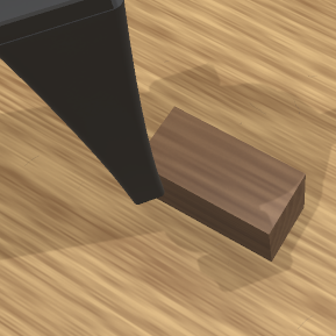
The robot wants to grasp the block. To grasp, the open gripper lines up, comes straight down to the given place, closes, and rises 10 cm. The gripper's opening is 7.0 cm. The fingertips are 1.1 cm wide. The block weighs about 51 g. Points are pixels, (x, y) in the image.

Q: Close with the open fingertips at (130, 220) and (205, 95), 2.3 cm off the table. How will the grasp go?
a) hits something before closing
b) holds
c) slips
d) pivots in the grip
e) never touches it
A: b
